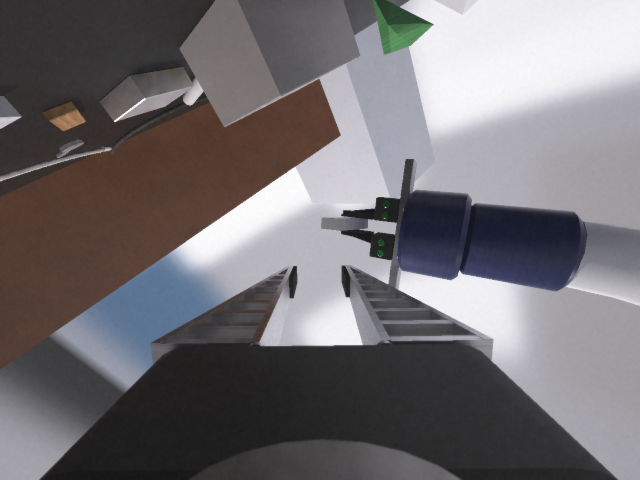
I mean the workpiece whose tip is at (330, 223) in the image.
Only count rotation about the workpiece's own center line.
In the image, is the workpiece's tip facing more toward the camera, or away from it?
toward
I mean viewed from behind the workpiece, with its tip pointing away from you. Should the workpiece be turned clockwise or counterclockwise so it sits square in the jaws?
counterclockwise
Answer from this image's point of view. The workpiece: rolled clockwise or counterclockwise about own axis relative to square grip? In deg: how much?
counterclockwise, 5 deg
